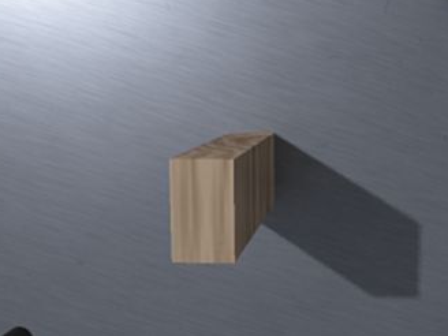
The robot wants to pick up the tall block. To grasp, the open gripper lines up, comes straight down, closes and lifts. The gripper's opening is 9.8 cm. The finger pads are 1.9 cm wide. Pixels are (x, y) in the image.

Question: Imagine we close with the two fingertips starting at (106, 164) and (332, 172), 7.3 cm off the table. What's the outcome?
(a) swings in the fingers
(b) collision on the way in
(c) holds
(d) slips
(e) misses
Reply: c
